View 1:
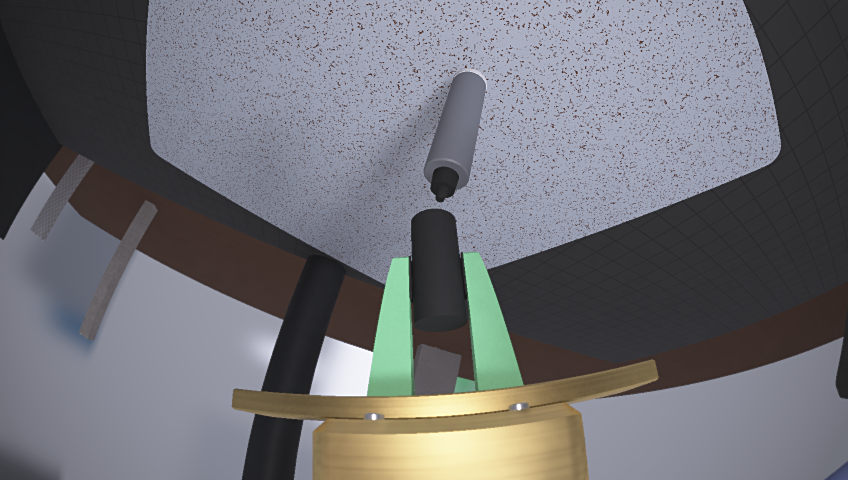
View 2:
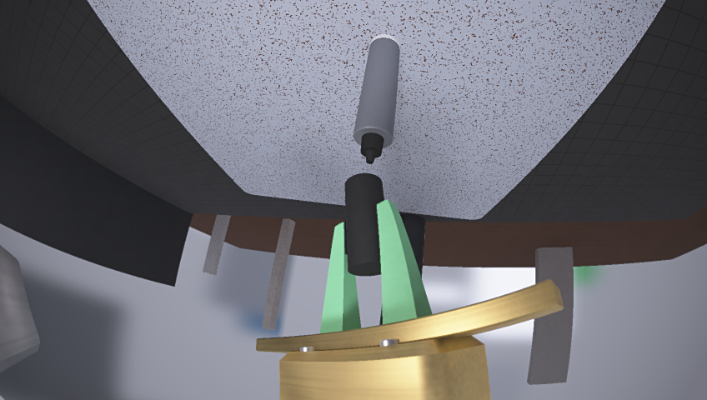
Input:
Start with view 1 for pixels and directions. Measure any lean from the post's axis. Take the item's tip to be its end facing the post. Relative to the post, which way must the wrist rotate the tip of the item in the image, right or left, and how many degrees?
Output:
Right, 15 degrees

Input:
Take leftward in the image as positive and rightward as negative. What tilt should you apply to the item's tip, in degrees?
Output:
-15°

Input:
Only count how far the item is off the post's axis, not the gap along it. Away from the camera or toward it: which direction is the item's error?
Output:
Toward the camera.

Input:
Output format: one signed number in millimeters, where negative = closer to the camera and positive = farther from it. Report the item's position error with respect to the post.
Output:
-1.8

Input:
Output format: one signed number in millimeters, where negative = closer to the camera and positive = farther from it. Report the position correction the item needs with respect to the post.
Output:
1.8

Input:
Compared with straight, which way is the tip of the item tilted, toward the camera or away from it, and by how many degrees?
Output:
Away from the camera, 3°
